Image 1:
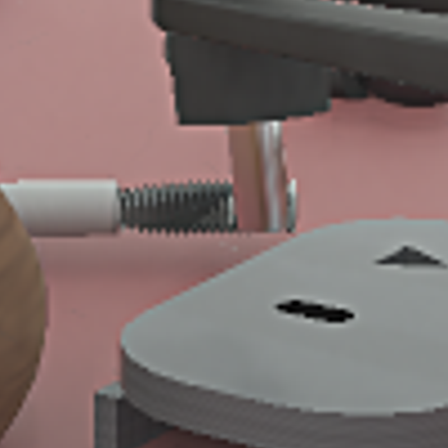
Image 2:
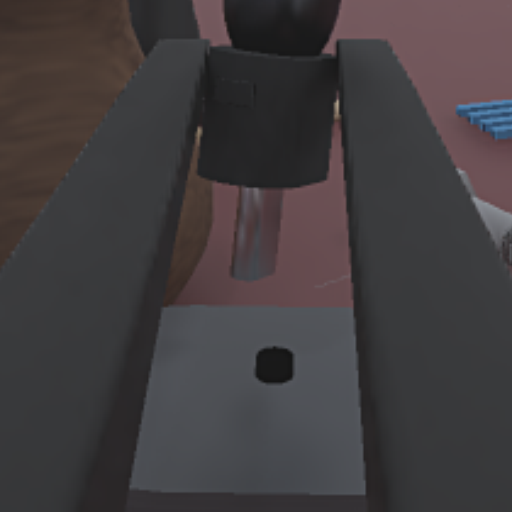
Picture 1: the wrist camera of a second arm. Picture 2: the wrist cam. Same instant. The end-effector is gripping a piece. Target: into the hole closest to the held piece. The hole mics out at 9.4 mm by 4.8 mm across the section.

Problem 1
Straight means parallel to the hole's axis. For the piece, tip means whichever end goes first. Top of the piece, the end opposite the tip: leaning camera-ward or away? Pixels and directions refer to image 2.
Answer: Away

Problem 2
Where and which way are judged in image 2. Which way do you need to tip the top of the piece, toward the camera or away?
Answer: toward

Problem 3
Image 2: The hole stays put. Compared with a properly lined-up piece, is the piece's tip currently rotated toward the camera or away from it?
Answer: The tip is rotated 12° toward the camera.

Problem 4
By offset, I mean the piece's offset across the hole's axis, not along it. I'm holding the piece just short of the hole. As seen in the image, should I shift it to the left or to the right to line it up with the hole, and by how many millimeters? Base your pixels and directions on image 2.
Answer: To the right, 2.9 mm

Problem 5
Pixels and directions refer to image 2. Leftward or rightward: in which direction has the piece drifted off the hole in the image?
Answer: Leftward

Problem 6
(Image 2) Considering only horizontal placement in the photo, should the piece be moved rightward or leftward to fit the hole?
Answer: It should be moved rightward.

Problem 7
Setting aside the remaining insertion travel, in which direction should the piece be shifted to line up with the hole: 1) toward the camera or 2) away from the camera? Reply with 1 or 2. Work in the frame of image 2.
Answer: 1

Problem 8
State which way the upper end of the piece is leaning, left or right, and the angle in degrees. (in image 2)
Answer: Right, 5 degrees
